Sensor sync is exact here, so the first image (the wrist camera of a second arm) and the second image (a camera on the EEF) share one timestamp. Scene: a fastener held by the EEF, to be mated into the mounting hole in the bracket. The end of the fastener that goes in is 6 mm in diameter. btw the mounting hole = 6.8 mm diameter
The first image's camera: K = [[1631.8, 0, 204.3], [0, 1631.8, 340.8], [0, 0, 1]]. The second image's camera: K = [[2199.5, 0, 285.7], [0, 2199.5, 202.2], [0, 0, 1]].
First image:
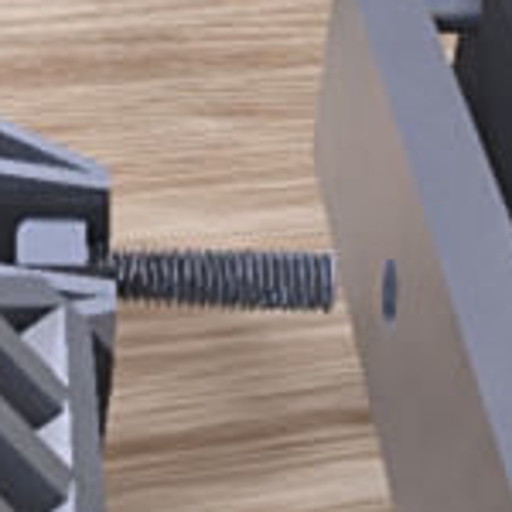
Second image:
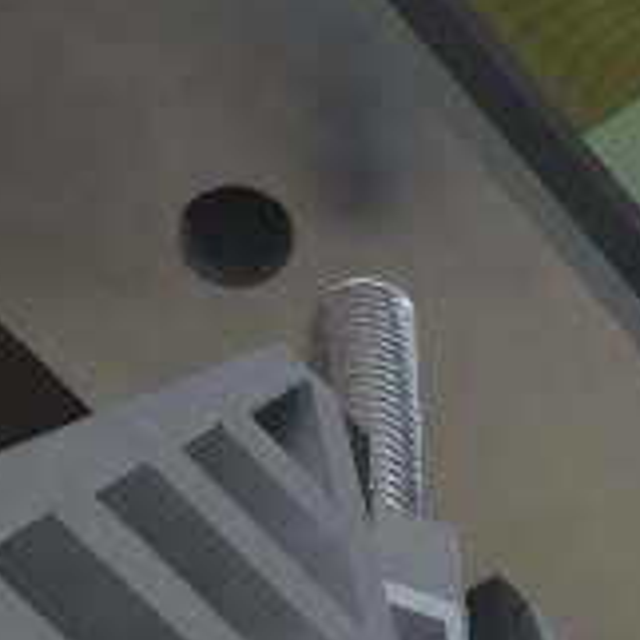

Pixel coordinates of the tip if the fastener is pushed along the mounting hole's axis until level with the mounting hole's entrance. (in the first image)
(406,283)

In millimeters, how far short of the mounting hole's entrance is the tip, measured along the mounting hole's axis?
7 mm

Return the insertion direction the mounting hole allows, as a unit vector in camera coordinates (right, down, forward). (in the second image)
[0.02, -0.49, 0.87]

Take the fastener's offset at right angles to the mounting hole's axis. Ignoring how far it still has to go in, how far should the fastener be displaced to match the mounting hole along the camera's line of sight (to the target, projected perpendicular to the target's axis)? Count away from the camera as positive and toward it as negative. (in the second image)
-1 mm

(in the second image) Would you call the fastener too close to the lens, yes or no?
No

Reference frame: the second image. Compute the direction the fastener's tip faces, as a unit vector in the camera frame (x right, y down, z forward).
[0.04, -0.48, 0.88]

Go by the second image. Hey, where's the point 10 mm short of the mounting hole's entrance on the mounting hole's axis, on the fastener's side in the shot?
(227,333)

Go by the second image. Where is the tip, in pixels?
(363,321)

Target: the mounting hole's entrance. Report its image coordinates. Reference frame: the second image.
(235,237)

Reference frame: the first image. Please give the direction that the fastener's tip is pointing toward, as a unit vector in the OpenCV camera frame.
[1.00, 0.03, 0.08]

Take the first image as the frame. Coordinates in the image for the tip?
(331,282)

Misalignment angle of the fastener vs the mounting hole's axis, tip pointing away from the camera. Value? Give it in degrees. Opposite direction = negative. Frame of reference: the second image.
1

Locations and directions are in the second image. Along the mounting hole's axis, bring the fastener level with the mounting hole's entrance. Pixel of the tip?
(362,254)

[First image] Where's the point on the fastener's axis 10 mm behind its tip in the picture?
(224,279)

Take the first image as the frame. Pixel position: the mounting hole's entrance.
(389,292)
